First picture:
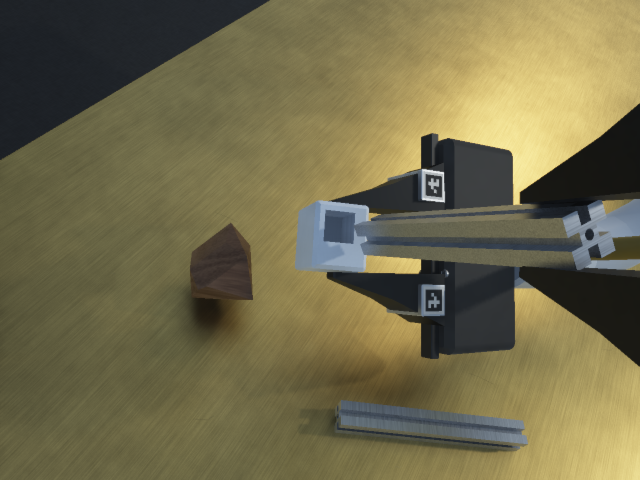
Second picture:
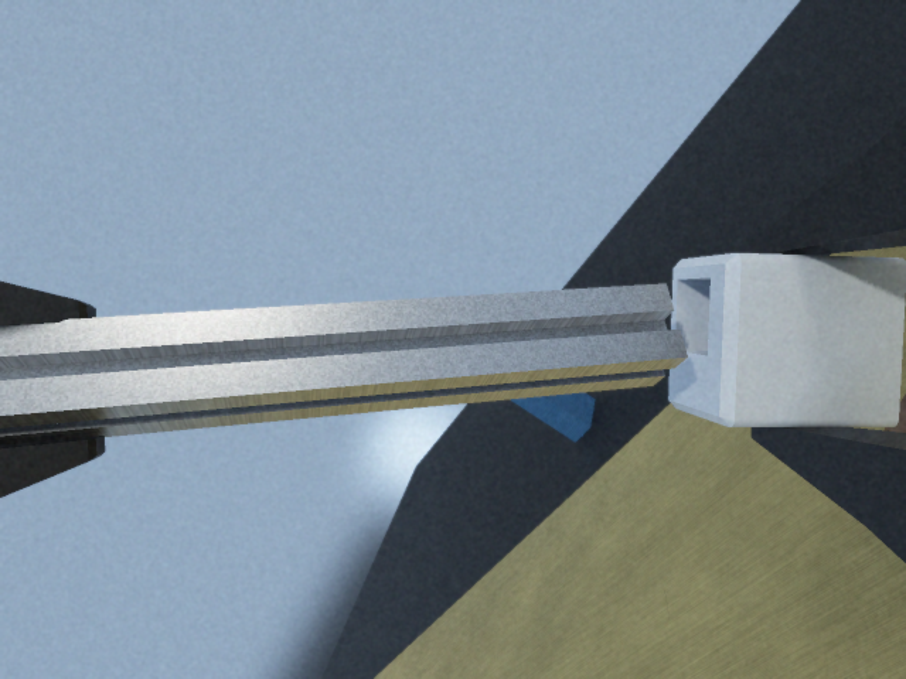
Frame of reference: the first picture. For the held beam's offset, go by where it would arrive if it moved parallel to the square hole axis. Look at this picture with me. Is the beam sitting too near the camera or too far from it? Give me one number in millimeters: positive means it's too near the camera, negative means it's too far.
-10.4 mm

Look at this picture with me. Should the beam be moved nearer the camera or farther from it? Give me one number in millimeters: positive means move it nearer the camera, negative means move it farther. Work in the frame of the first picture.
+10.4 mm

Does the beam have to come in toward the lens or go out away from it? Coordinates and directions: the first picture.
in

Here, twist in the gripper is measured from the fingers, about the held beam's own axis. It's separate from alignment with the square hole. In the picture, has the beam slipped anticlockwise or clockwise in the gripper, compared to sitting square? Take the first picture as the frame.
anticlockwise

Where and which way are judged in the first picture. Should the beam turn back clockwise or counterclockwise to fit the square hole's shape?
clockwise

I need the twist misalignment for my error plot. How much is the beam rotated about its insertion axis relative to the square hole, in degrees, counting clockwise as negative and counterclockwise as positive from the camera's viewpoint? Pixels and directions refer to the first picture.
27°

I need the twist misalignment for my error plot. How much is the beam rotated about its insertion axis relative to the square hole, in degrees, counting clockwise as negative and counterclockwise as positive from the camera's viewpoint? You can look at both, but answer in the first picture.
27°

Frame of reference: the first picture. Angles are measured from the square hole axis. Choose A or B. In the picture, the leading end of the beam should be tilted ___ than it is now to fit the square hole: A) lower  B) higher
A

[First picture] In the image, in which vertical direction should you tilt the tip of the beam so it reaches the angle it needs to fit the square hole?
Down

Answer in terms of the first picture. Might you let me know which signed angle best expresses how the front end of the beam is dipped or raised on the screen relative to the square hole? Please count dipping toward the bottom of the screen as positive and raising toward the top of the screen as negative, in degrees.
-6°

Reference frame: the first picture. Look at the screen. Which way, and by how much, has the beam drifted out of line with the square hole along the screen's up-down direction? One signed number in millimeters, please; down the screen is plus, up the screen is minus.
+7.8 mm

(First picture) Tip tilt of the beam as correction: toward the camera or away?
As correction, the tip should be tilted 4° away from the camera.

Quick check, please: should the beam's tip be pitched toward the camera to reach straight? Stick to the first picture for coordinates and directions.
No

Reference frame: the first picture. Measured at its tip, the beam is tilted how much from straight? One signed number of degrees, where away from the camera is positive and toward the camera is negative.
-4°
